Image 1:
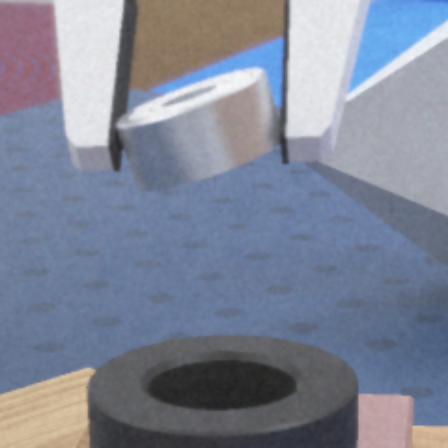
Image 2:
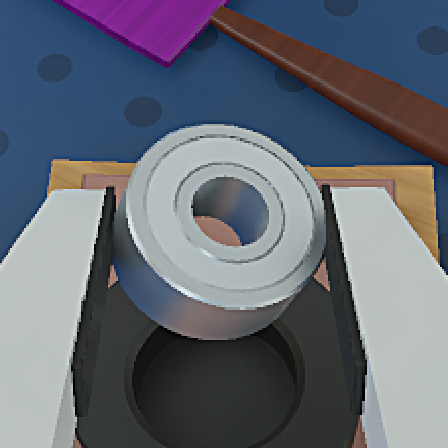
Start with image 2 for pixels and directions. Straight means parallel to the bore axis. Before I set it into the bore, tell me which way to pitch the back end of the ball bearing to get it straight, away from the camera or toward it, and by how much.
Away from the camera by 3°
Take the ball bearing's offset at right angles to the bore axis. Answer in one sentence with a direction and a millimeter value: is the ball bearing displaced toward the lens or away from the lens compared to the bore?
It is displaced 2.1 mm away from the lens.
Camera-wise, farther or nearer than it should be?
Farther
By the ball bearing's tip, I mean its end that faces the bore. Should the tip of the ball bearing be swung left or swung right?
It should be swung right.
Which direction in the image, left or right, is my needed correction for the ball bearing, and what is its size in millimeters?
Left, 0.7 mm
